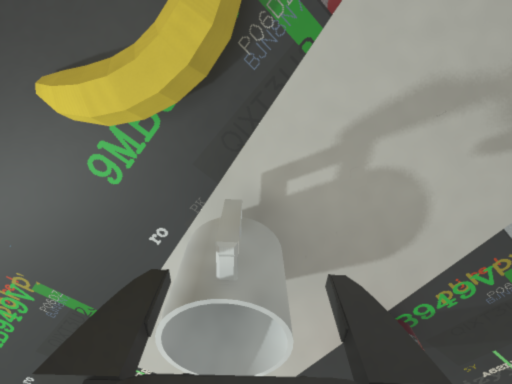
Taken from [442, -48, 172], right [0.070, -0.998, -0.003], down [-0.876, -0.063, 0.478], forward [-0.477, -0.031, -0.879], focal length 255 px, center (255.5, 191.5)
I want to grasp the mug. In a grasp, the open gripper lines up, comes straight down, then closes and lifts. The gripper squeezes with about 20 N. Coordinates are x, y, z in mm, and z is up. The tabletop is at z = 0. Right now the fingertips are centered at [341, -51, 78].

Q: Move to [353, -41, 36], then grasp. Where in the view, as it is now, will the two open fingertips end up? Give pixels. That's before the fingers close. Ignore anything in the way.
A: [171, 210] and [298, 214]

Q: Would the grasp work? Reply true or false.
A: true

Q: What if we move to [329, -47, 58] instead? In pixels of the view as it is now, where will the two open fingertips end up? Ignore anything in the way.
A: [175, 262] and [307, 266]

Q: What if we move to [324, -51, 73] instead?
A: [176, 288] and [318, 293]

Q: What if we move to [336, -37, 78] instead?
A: [144, 280] and [298, 285]

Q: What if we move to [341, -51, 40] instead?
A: [188, 229] and [312, 233]

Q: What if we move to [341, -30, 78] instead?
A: [128, 273] and [285, 277]

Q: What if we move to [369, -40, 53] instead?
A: [159, 201] and [305, 206]
